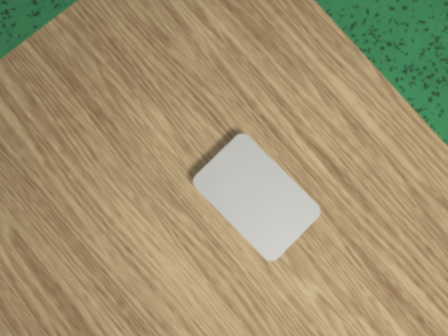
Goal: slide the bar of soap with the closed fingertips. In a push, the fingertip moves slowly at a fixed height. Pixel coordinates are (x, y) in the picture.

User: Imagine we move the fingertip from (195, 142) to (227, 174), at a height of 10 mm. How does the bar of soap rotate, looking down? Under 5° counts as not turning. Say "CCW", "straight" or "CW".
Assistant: straight
